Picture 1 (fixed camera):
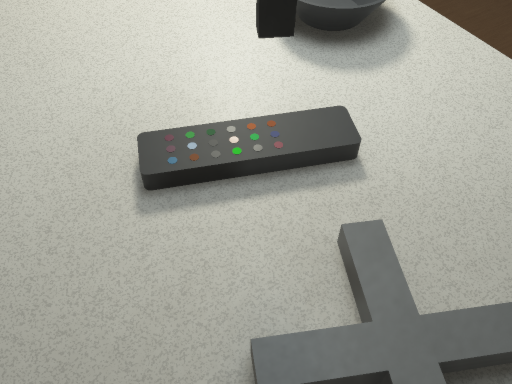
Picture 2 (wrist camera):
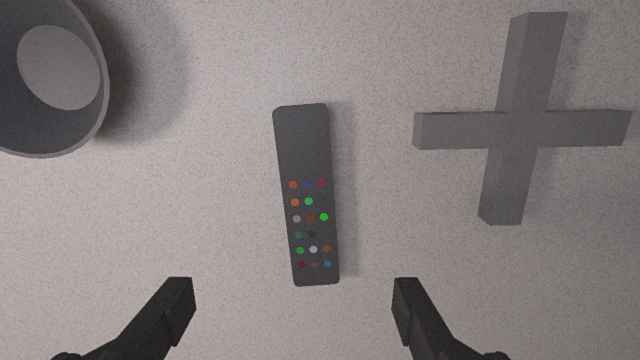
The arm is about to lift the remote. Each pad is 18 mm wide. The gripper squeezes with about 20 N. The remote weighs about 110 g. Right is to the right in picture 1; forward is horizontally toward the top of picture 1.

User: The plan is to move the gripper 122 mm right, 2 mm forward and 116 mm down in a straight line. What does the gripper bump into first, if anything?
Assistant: Nothing
